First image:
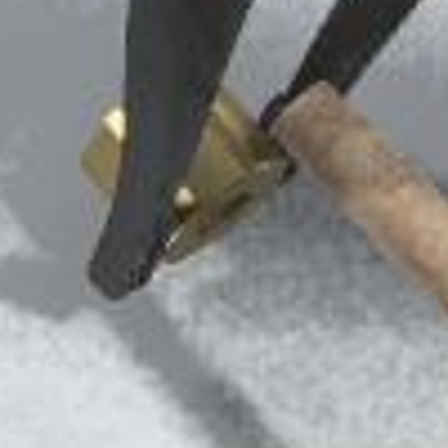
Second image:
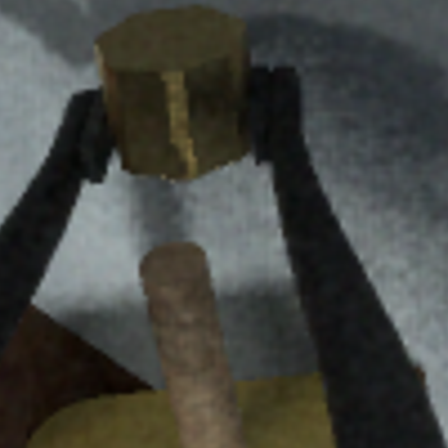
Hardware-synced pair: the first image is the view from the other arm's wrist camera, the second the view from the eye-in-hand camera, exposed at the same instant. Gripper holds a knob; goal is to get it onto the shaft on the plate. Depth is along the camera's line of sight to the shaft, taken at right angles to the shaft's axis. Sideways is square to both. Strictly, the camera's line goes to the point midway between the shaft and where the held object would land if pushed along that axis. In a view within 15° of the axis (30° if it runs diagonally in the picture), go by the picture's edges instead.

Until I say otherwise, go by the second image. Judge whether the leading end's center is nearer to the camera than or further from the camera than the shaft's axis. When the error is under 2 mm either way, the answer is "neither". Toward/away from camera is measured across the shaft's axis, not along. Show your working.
The second image: leading end at x=185, y=141, shaft at x=172, y=262
The first image: leading end at x=224, y=214, shaft at x=297, y=107
Let g be the gap along the axis, d the offset away from the second image's camera, and s the offset to the right in the second image
s ≈ 4.9 mm
In the second image it looks 16.0 mm out along the axis: 0.8 g + 0.6 d - 0.02 s = 16.0
In the first image it looks -3.6 mm out along the axis: 0.98 g - 0.14 d - 0.15 s = -3.6
Solving: g = 0.8 mm, d = 25.8 mm
So: Further
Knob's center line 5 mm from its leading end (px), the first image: x=199, y=184
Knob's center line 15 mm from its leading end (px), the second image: x=172, y=47
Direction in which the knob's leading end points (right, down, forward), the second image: [0.06, 0.89, 0.45]
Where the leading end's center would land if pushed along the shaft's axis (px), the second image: x=186, y=145
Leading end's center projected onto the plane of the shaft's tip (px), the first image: x=228, y=218
